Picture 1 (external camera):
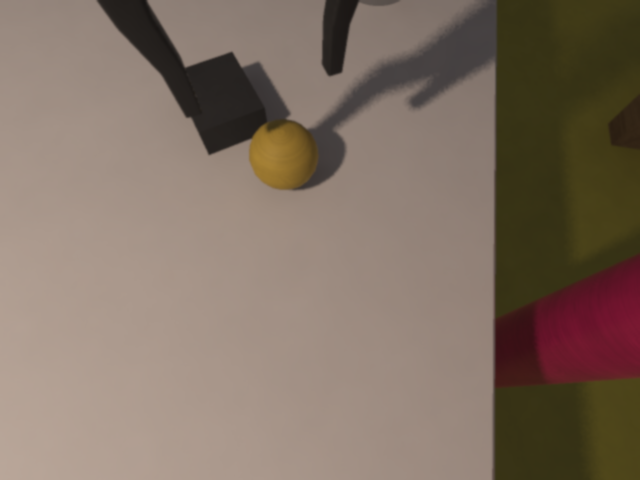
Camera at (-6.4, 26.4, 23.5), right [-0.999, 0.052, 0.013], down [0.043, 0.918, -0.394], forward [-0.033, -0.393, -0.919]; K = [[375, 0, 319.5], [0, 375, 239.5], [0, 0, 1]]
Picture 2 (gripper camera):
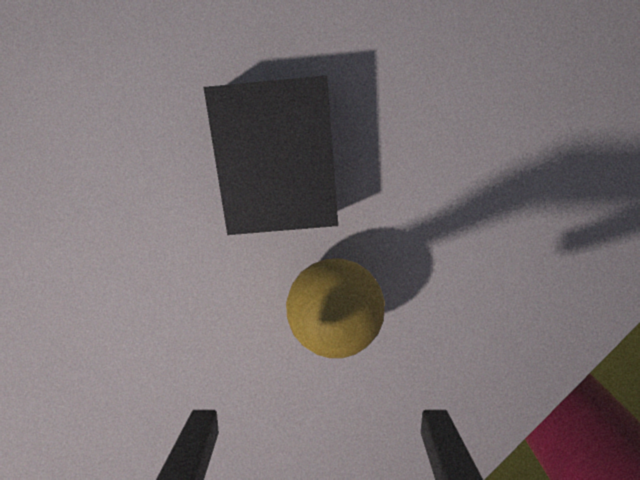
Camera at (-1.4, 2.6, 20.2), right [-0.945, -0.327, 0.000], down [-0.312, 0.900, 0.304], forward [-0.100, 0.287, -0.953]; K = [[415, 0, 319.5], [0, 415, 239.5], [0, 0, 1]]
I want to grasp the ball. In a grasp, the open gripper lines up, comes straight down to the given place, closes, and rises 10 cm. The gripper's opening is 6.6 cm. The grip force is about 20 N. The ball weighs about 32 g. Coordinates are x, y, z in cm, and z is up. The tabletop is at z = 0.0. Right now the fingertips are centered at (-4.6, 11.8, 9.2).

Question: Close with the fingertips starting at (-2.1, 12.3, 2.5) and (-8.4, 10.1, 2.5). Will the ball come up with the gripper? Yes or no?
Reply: Yes
